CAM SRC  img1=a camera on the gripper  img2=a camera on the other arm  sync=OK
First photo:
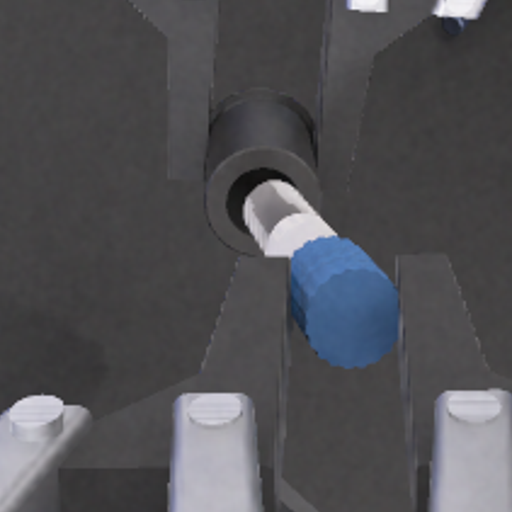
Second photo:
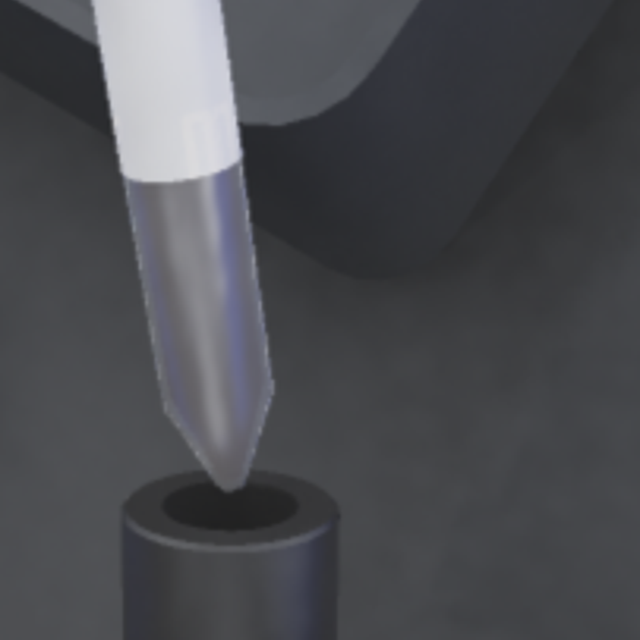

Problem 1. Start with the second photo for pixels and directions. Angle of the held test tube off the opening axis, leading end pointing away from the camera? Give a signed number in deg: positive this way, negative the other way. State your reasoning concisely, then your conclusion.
If it were straight, the held test tube would be seen about 69° from end-on
It's seen about 62° from end-on
Its rear end leans 69 - 62 = 7° nearer to the camera, so its leading end points further from the camera
Answer: 7
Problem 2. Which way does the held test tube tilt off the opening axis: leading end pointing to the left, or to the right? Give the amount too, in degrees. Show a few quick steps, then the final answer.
Leading end at x=231, y=483
30 mm back along its center line: x=175, y=125
If it were straight, that would be at x=231, y=110
The difference has a component of 55.1 px to the left
At about 13.53 px/mm, that's 55.1 / 13.53 = 4.1 mm
Its rear end leans asin(4.1 / 30) = 8° that way, so its leading end points to the right
Answer: Right, 8°
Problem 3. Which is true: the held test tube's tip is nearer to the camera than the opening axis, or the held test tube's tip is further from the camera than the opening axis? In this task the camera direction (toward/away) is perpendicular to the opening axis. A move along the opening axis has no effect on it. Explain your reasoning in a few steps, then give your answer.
The second photo: leading end at x=231, y=483, opening at x=230, y=504
The first photo: leading end at x=264, y=198, opening at x=263, y=203
Let g be the gap along the axis, d the offset away from the second photo's camera, and s the offset to the right in the second photo
s ≈ 0.1 mm
In the second photo it looks 1.7 mm out along the axis: 0.93 g + 0.37 d = 1.7
In the first photo it looks -0.7 mm out along the axis: 0.36 g + 0.92 d - 0.15 s = -0.7
Solving: g = 2.5 mm, d = -1.7 mm
Answer: Nearer
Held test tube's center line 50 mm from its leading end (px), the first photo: x=343, y=302
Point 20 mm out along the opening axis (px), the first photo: x=267, y=256
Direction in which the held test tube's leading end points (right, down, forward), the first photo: [-0.24, -0.08, 0.97]
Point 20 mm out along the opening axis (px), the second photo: x=230, y=266
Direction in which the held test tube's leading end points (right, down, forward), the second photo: [0.14, 0.91, 0.40]
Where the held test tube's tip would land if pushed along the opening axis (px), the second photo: x=231, y=512
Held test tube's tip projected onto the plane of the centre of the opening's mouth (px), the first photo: x=263, y=192
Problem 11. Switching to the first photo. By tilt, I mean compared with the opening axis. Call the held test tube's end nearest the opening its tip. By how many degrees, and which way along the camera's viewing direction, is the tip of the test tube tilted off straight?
6° away from the camera
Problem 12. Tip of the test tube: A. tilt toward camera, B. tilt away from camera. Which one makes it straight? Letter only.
A
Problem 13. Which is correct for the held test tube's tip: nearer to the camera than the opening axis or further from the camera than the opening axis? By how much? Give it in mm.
Nearer, 1.7 mm
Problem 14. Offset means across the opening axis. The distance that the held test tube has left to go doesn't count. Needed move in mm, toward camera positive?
-1.7 mm
